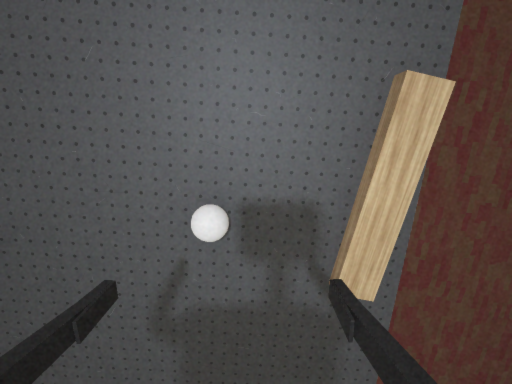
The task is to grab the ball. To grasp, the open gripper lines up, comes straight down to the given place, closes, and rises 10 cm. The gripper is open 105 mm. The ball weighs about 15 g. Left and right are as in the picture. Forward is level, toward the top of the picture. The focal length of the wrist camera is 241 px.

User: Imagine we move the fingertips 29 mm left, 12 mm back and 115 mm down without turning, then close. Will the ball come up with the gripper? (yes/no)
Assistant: yes

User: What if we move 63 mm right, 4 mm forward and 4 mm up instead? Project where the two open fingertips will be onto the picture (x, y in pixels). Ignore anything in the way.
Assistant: [243, 286] and [463, 285]

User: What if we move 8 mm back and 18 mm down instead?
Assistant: [136, 281] and [318, 280]

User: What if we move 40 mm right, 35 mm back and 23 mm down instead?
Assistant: [210, 314] and [378, 313]

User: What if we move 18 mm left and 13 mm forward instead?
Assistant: [77, 266] and [294, 264]
